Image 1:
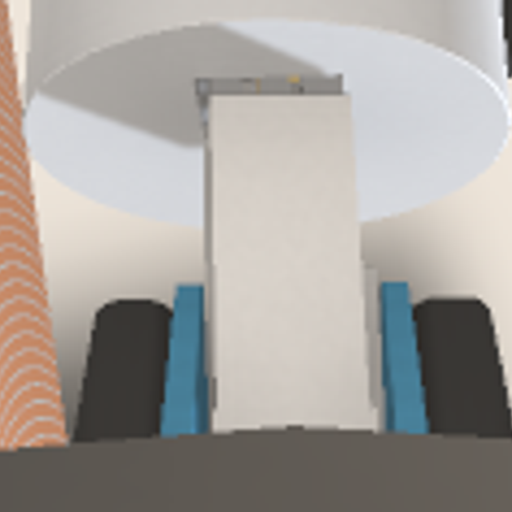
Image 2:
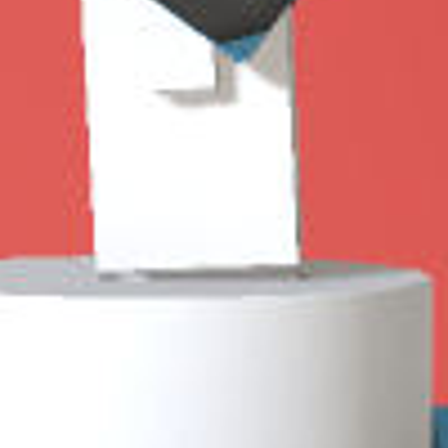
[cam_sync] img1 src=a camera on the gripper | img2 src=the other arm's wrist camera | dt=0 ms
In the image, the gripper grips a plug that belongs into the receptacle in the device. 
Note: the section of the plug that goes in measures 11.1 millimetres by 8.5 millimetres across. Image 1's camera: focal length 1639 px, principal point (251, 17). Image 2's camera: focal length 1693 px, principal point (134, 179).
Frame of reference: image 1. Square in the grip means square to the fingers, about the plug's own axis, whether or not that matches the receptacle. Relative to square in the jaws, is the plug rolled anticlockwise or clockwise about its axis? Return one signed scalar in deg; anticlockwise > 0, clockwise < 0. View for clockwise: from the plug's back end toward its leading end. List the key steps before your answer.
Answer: Across its leading end, its midline runs from (206, 126) to (340, 126)
Square in the fingers, that would run from (206, 128) to (340, 123)
So it's rolled about 5° clockwise
Final answer: -5
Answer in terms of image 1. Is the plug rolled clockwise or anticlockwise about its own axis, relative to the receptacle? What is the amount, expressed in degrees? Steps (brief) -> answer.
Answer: Across its leading end, its midline runs from (206, 126) to (340, 126)
Matched to the receptacle, that would run from (206, 129) to (340, 123)
So it's rolled about 7° clockwise
Final answer: clockwise, 7°
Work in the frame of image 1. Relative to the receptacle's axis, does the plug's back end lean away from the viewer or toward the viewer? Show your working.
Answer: Leading end at (273, 126)
10 mm back along its center line: (279, 278)
If it were straight, that would be at (275, 275)
The difference has a component of 2.9 px away from the viewer
At about 5.92 px/mm, that's 2.9 / 5.92 = 0.5 mm
Its back end leans asin(0.5 / 10) = 3° that way, so its leading end points toward the viewer
Final answer: away
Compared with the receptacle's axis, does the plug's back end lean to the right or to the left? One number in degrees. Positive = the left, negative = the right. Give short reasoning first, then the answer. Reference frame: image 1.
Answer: Leading end at (273, 126)
10 mm back along its center line: (279, 278)
If it were straight, that would be at (275, 275)
The difference has a component of 4.4 px to the right
At about 16.54 px/mm, that's 4.4 / 16.54 = 0.3 mm
Its back end leans asin(0.3 / 10) = 2° that way, so its leading end points to the left
Final answer: -2
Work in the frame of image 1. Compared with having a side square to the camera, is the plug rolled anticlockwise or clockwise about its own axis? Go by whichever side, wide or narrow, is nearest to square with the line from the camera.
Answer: clockwise
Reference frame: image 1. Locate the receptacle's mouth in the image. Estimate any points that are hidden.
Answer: (272, 119)
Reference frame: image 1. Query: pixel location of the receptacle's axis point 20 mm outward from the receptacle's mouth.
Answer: (275, 432)
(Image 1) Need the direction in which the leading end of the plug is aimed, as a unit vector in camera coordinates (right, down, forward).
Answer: [-0.03, -0.89, 0.45]
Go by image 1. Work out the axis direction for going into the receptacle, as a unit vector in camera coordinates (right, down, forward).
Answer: [0.00, -0.87, 0.50]
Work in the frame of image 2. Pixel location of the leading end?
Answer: (203, 265)
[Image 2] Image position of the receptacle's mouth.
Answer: (203, 274)
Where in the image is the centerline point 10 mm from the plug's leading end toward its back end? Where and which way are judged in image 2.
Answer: (194, 89)
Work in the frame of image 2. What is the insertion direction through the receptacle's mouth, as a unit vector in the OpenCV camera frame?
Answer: [0.00, 1.00, 0.02]
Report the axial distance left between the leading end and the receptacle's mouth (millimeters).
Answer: 0.5 mm
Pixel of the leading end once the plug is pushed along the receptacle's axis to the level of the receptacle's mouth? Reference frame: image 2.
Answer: (203, 274)
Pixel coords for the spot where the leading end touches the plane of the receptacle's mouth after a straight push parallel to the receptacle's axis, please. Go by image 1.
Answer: (273, 119)
